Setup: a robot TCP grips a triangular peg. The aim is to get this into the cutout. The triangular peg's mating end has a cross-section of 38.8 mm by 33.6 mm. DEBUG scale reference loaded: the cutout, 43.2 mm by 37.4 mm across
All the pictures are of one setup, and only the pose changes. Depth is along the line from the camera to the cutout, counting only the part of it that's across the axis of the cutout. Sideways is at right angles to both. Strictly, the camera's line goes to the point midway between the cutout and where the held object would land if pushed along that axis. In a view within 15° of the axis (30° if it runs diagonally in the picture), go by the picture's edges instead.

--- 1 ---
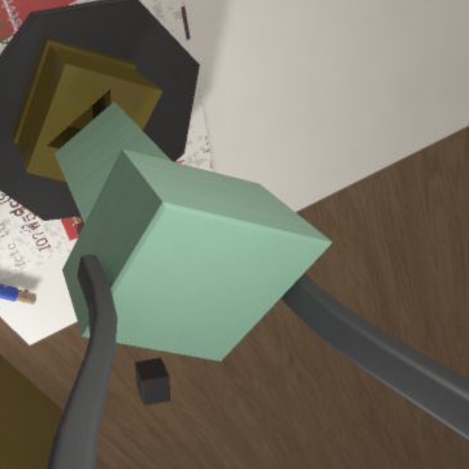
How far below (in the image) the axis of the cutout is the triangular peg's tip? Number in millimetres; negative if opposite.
0.5

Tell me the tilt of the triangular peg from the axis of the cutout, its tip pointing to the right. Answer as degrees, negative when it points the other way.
-0.1
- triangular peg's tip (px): [95, 142]
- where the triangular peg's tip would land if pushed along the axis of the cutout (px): [90, 134]

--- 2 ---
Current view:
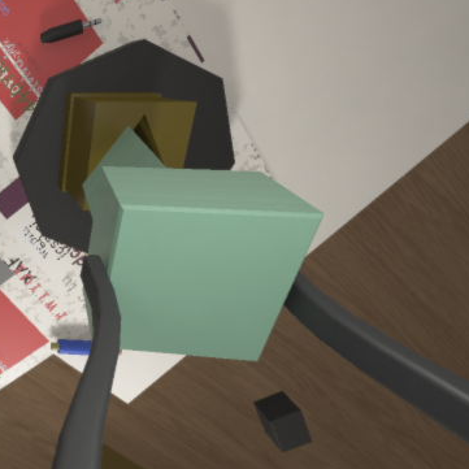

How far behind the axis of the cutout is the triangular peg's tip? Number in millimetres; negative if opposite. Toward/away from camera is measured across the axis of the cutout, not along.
-10.2

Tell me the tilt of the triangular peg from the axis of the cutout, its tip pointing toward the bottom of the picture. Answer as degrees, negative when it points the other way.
-8.4
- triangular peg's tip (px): [120, 167]
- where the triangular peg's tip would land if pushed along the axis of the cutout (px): [114, 163]

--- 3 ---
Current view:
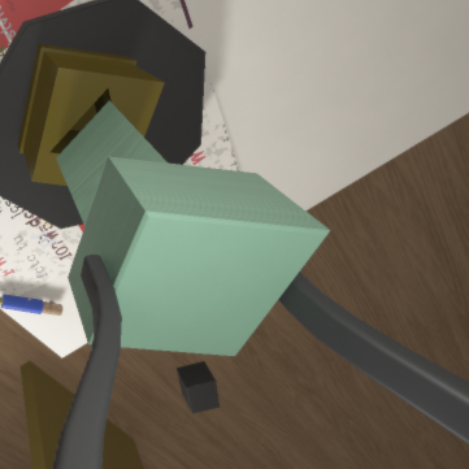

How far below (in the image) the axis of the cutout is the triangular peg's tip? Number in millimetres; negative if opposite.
2.8

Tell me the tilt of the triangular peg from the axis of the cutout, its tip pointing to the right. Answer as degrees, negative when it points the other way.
-0.6
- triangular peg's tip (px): [96, 142]
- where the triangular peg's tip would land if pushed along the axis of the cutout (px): [94, 140]

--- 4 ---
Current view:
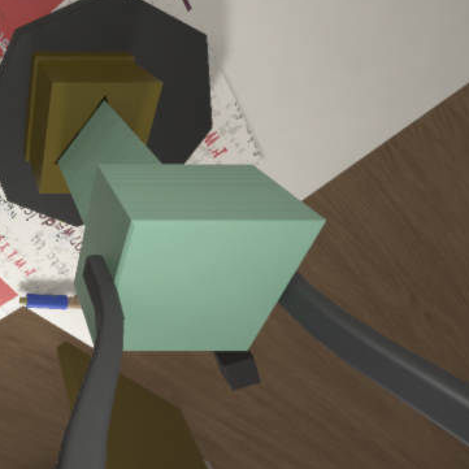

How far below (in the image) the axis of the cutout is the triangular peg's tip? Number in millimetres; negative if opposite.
0.0

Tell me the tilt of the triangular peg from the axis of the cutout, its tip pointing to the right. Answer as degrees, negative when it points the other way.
0.0
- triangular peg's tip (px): [96, 142]
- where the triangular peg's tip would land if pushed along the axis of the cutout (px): [96, 142]

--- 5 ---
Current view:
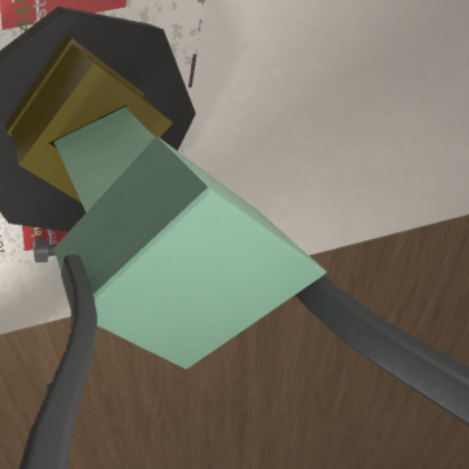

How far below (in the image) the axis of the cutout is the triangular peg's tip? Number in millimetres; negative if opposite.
-1.0

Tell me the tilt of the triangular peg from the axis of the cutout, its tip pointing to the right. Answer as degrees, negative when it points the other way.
-0.1
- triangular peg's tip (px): [95, 142]
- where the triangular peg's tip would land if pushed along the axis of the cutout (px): [94, 142]

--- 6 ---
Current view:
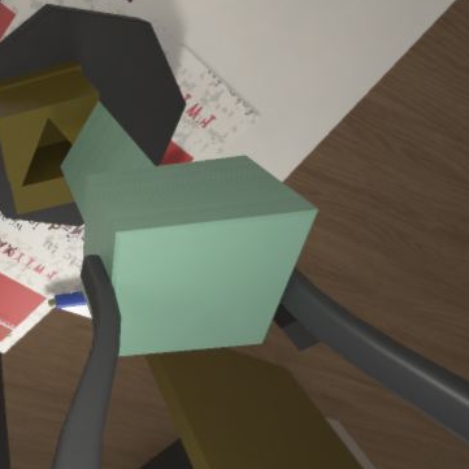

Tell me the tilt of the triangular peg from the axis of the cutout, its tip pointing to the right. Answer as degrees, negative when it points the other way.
0.0
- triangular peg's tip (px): [96, 142]
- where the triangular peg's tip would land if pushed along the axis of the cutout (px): [92, 137]

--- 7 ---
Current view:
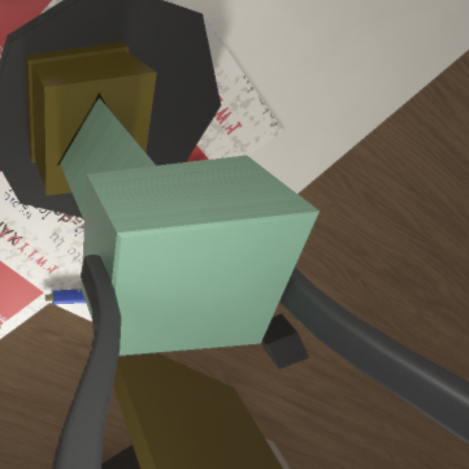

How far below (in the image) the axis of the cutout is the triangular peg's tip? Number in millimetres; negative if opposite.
-0.2
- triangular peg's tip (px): [96, 140]
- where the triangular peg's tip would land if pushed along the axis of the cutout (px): [95, 139]

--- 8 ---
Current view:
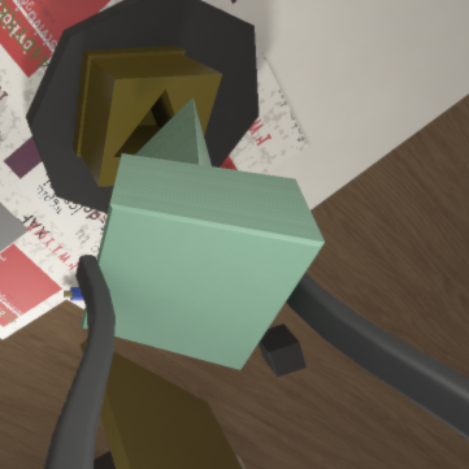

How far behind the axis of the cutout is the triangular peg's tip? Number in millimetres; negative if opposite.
1.3

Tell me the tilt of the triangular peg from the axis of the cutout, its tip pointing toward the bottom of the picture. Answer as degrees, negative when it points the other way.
-14.6
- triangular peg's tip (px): [178, 141]
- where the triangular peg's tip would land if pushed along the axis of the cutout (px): [164, 128]
